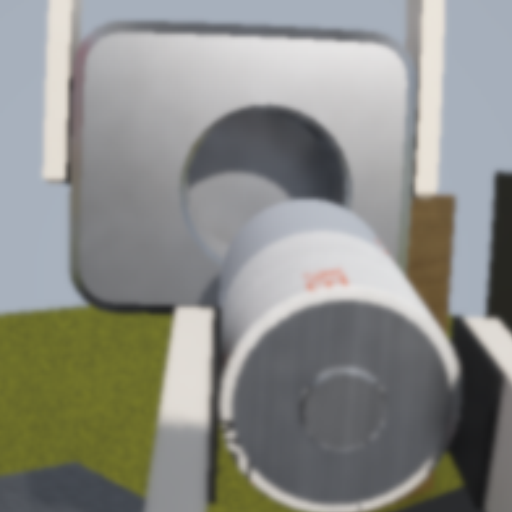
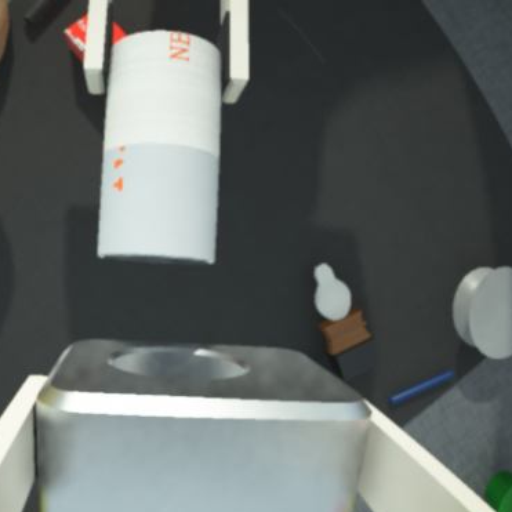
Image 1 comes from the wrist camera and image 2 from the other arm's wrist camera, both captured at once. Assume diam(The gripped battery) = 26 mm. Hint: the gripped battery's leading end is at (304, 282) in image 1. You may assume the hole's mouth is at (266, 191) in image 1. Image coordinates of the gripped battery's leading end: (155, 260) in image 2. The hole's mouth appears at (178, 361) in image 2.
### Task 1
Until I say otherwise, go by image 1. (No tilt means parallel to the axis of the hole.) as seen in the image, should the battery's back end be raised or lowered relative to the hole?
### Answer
it should be raised.
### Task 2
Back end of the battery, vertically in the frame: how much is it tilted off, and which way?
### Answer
5.0°, down
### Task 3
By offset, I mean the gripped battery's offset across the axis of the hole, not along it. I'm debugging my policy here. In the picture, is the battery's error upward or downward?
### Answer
Downward
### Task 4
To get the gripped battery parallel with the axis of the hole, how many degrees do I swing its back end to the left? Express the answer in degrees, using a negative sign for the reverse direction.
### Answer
-1.0
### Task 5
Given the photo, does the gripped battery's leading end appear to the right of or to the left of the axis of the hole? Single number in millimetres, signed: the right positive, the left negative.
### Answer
4.8
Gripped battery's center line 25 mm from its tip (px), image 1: (320, 333)
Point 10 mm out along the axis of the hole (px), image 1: (270, 196)
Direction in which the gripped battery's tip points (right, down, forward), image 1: [0.02, -0.26, 0.97]
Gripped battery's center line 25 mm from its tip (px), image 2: (161, 152)
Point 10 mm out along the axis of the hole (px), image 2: (181, 313)
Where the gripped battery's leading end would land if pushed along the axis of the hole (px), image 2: (151, 348)
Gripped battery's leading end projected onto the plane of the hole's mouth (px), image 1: (293, 262)
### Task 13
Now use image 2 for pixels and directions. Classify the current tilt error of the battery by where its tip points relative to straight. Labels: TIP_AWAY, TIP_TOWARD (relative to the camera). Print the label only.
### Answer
TIP_TOWARD
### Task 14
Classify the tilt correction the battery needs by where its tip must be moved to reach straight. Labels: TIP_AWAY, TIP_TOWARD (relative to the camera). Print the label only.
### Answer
TIP_AWAY
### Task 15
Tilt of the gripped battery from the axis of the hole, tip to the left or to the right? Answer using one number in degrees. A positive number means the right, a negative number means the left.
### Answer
-0.5
